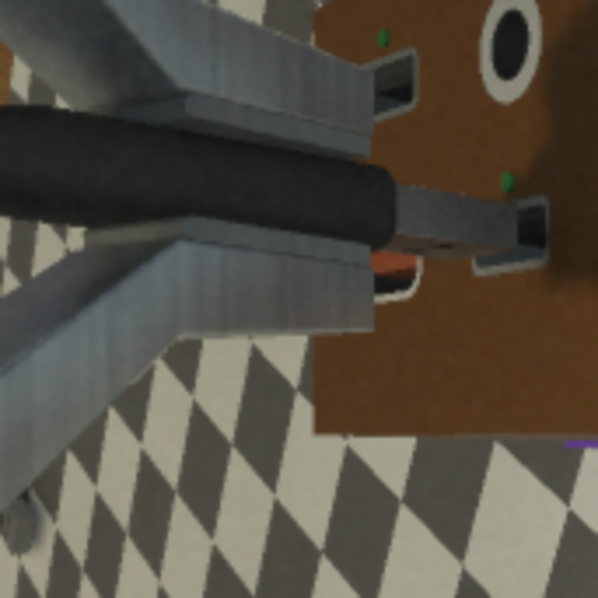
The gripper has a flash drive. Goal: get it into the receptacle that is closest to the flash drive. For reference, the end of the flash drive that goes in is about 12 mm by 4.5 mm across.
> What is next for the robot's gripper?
It's lined up and straight, so slide it straight in.
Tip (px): (486, 233)
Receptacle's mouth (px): (510, 237)
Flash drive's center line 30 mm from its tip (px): (131, 179)
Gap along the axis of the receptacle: 2.6 mm
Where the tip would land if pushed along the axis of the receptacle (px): (511, 237)
